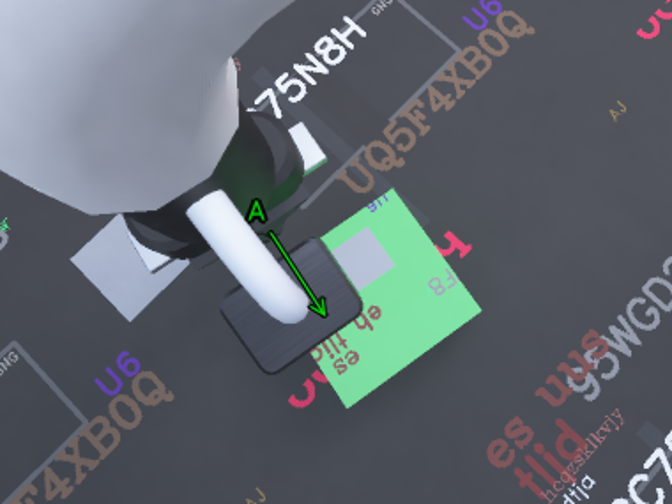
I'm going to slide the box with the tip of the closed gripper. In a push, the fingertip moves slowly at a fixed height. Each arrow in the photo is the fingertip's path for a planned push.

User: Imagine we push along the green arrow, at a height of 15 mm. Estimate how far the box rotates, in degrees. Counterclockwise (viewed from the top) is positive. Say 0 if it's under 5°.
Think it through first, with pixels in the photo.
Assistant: The push goes from (270, 232) to (324, 314).
In the photo, it goes mostly down.
The center of mass is at (372, 297).
The push's line passes left of the center of mass.
Pushing down, left of the center of mass, turns it counterclockwise.
Answer: 22
